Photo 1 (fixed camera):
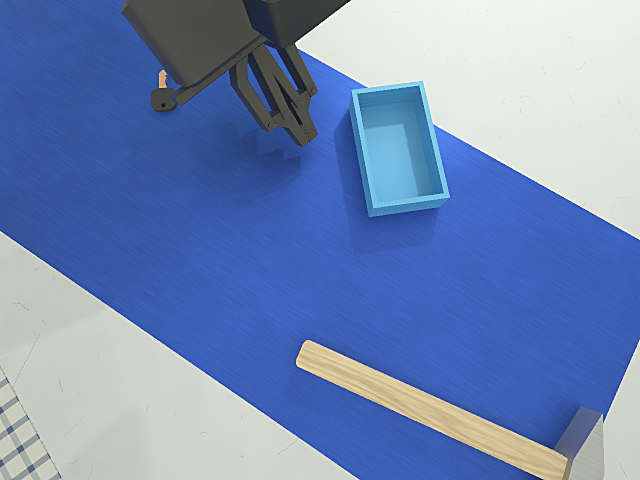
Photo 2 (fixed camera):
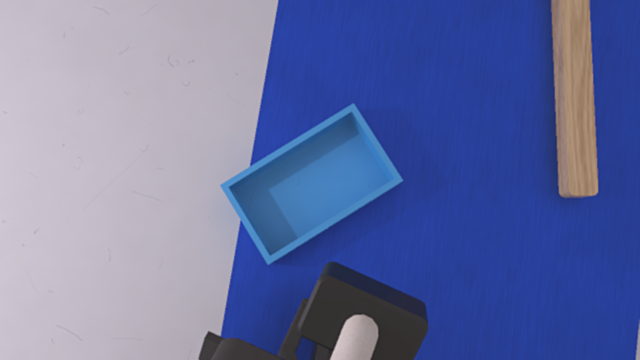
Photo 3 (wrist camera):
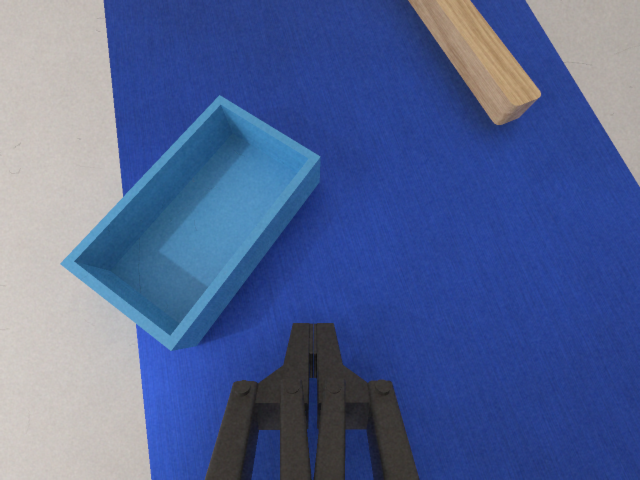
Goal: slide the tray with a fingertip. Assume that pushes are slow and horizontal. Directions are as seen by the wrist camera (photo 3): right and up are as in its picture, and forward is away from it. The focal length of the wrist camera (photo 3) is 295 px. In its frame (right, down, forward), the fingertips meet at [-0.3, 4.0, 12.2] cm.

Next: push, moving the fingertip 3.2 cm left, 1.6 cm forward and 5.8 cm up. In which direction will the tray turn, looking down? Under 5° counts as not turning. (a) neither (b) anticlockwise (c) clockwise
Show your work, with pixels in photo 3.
The push goes from [313, 335] to [244, 201].
In photo 3, it goes mostly up.
The center of mass is at [210, 219]. Projected to the push's height, it's at [203, 212].
The push's line passes right of the center of mass.
Pushing up, right of the center of mass, turns it counterclockwise.
Answer: b

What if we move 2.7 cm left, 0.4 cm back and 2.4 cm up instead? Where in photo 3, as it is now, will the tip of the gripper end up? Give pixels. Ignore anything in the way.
[245, 278]

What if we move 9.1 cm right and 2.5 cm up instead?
[532, 274]
